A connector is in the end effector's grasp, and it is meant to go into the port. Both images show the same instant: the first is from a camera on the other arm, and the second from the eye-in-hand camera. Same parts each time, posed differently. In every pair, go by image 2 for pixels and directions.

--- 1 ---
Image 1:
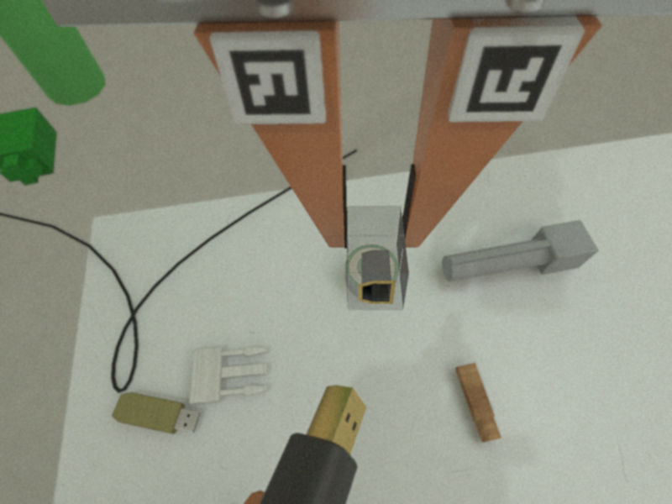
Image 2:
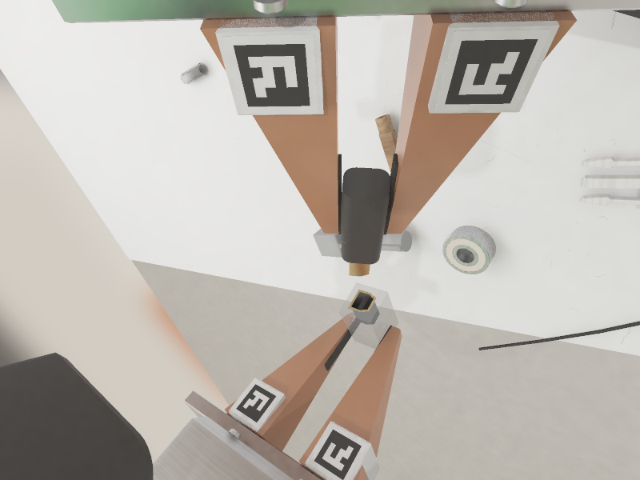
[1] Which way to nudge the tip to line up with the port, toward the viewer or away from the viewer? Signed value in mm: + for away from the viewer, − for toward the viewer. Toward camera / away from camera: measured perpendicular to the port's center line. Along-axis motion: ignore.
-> 7
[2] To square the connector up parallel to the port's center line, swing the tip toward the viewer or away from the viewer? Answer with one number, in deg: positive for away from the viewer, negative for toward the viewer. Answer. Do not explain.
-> -16
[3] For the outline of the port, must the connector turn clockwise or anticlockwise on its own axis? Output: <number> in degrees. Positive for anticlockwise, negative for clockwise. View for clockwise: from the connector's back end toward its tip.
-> -24
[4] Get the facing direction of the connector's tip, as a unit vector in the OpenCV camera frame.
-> [0.04, 0.56, 0.83]

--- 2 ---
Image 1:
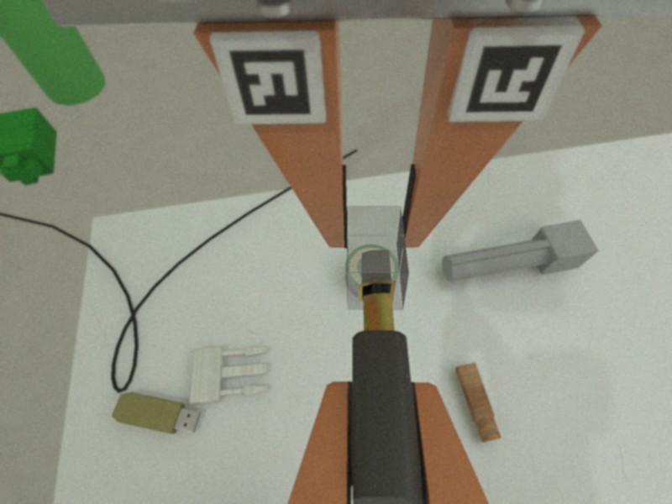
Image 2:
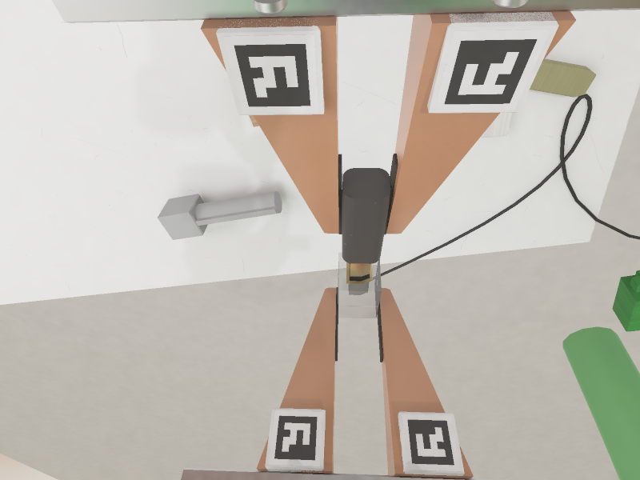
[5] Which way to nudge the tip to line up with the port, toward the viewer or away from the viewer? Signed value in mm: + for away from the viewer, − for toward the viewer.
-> 0
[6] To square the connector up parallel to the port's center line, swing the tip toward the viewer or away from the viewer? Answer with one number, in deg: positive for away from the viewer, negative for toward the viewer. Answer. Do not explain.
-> 0
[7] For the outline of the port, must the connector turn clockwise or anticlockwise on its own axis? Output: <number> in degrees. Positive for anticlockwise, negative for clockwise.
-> 0
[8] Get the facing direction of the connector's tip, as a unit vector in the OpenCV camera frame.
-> [0.04, 0.56, 0.83]

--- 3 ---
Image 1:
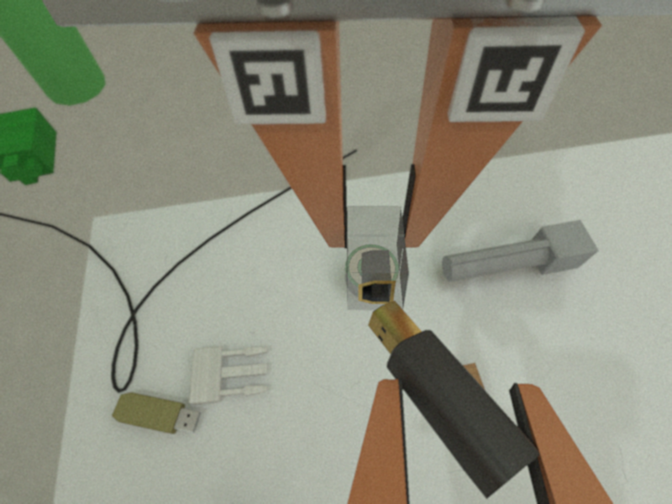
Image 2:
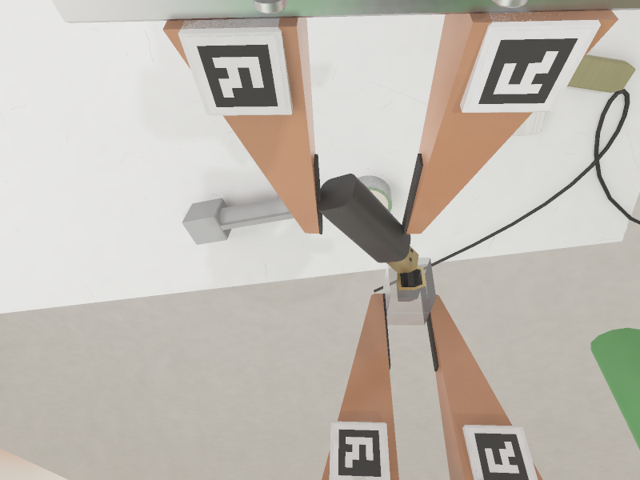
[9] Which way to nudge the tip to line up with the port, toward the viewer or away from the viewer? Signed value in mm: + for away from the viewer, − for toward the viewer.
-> -3
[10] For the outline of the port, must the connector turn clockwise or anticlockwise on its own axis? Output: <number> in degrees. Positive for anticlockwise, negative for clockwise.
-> 13
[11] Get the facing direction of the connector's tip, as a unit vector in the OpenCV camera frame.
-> [0.60, 0.47, 0.65]
